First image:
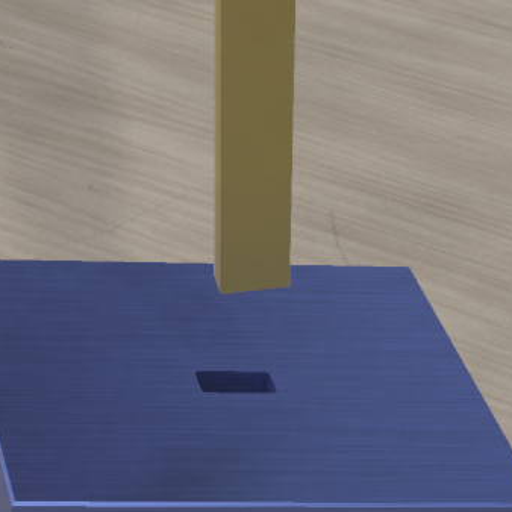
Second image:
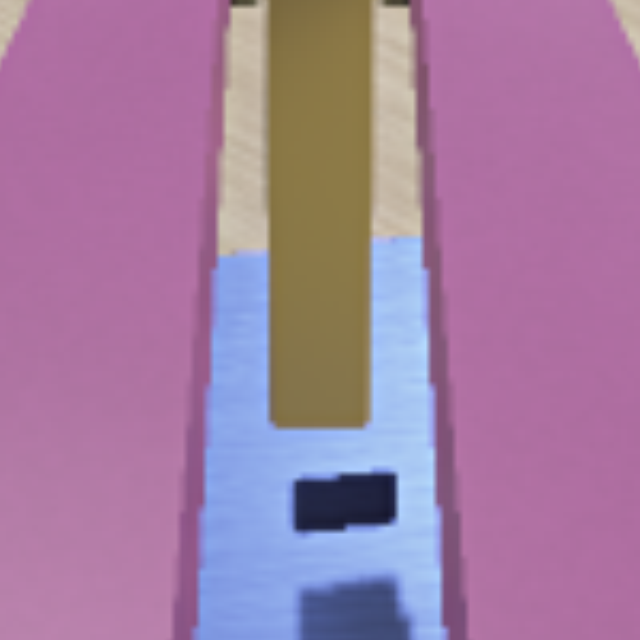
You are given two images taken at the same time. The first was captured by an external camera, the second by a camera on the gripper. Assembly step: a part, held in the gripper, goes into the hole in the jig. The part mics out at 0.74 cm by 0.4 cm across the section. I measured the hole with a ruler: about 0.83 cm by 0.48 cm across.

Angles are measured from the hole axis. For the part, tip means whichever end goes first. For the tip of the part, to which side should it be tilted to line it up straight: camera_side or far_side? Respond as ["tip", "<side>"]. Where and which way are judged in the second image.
["tip", "far_side"]
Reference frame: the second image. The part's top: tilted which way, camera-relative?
Away from the camera.
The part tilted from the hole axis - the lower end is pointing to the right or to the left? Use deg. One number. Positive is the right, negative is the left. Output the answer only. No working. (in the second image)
-9
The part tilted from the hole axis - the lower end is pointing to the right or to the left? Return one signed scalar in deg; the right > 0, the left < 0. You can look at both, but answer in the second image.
-9
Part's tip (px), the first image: [251, 280]
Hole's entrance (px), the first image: [235, 382]
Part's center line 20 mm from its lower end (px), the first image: [253, 115]
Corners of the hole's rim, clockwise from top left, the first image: [193, 371], [268, 371], [278, 393], [202, 392]
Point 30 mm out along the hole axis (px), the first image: [271, 123]
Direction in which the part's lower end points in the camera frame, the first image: [0.03, 0.80, 0.61]
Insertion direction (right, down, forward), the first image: [-0.09, 0.87, 0.49]
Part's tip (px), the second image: [319, 406]
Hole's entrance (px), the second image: [344, 501]
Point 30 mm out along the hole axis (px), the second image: [287, 251]
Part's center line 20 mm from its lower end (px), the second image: [319, 204]
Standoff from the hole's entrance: 12.2 mm
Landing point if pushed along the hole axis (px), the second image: [341, 501]
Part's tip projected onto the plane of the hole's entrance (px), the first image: [237, 382]
